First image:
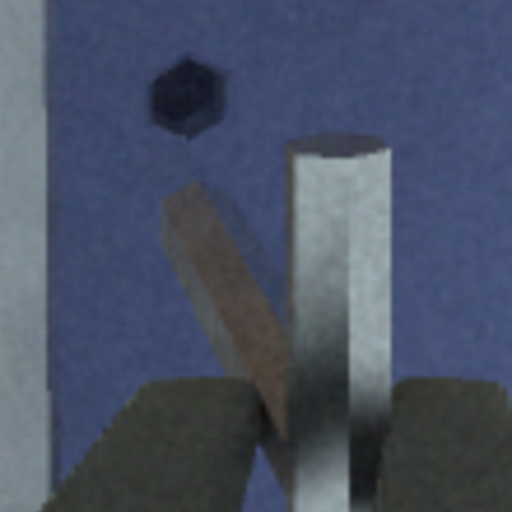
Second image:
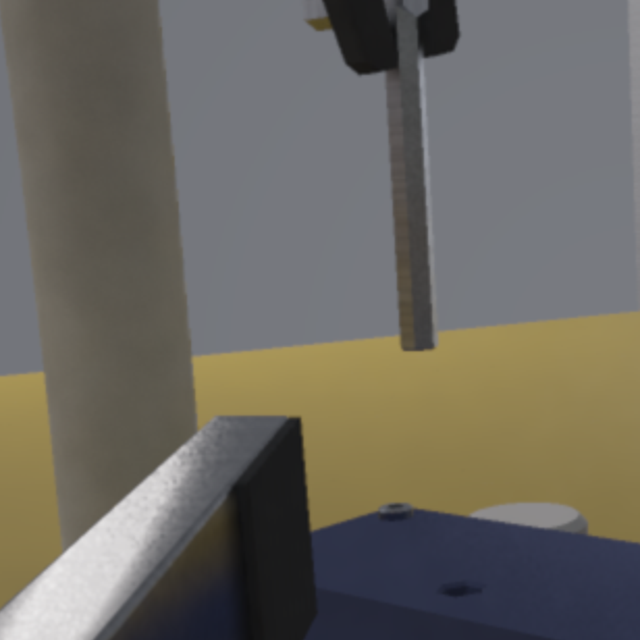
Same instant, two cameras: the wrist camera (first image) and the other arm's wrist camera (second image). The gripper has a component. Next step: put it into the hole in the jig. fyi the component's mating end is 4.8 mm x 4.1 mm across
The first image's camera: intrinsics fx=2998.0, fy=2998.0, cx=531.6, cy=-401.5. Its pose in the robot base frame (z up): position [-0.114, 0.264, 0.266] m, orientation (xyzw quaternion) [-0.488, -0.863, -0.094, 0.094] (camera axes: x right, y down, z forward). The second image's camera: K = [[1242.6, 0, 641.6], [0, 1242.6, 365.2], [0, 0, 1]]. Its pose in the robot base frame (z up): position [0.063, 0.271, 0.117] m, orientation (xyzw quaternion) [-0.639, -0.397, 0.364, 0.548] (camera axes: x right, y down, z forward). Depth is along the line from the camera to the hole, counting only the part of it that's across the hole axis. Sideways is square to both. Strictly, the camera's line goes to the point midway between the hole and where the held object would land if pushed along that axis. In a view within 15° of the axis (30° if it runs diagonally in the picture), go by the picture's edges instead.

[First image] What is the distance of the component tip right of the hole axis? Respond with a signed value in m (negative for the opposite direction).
-0.0032
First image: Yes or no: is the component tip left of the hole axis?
Yes
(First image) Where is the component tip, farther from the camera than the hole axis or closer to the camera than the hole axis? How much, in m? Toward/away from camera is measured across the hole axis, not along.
0.0028 m closer
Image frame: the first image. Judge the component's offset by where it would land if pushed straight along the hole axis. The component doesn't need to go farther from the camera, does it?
Yes, it does.
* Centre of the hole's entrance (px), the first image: (189, 101)
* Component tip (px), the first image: (196, 217)
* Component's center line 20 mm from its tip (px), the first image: (254, 324)
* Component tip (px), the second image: (419, 349)
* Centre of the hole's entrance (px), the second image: (461, 588)
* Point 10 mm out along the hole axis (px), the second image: (457, 512)
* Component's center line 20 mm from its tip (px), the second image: (410, 184)
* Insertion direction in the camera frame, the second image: [0.03, 0.99, 0.13]
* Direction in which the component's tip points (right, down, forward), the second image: [0.03, 0.99, 0.13]
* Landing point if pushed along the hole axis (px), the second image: (433, 596)
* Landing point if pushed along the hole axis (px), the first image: (127, 91)
